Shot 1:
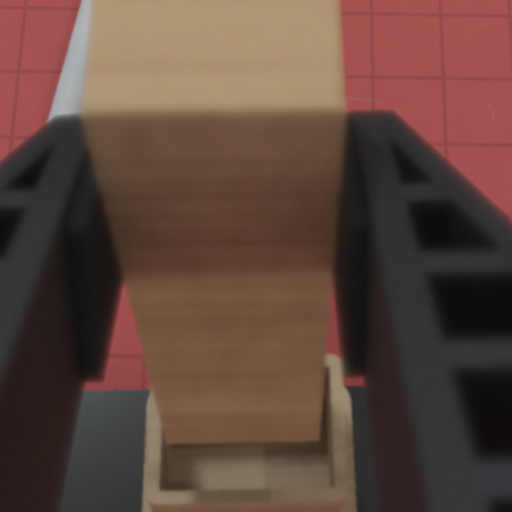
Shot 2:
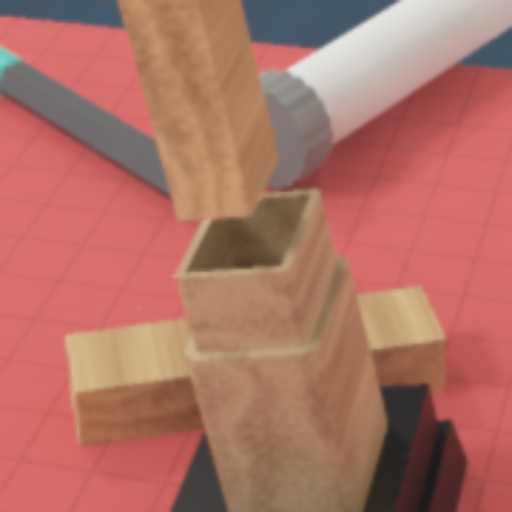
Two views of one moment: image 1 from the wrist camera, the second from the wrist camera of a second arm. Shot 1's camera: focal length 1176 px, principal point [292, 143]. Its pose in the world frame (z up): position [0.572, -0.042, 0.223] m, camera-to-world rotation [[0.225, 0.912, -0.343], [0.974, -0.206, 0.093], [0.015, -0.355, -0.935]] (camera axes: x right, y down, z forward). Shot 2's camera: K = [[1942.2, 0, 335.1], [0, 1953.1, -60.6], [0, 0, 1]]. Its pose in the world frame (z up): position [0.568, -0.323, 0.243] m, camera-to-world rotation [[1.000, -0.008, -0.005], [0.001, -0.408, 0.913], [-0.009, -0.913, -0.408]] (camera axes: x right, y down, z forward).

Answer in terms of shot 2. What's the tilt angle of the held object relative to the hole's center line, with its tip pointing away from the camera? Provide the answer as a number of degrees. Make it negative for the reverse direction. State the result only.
0
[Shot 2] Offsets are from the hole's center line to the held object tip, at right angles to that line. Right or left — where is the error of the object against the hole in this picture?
Left
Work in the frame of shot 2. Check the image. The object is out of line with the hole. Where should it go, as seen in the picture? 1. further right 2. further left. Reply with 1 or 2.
1
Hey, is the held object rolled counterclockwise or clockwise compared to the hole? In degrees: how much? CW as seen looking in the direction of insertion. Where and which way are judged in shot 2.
0 degrees
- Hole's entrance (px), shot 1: [246, 426]
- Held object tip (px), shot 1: [243, 393]
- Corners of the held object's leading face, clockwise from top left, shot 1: [170, 347], [315, 344], [319, 441], [166, 444]
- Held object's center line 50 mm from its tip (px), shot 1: [227, 199]
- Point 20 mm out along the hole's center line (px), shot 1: [243, 370]
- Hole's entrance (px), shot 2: [249, 232]
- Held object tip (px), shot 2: [230, 189]
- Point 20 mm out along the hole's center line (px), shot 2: [222, 129]
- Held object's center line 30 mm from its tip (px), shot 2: [188, 30]
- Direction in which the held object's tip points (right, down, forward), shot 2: [0.21, 0.91, 0.36]
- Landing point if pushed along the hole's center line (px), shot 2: [241, 234]
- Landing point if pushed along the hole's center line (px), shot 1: [244, 416]
